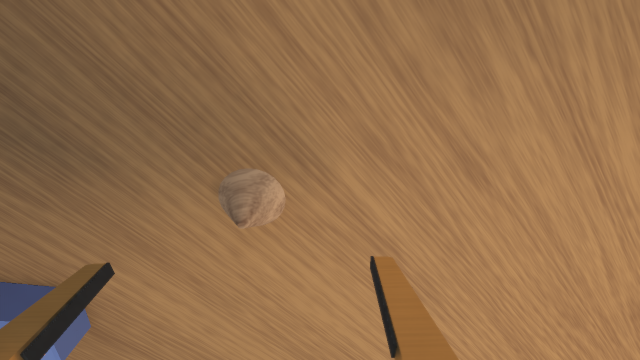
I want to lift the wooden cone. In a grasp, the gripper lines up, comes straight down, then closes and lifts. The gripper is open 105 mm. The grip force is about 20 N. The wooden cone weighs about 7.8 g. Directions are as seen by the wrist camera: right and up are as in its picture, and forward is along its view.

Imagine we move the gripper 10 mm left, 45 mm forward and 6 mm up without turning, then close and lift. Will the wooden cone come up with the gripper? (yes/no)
no

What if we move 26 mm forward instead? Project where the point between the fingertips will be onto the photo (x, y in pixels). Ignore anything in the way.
(256, 248)

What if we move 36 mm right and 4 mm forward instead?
(329, 261)
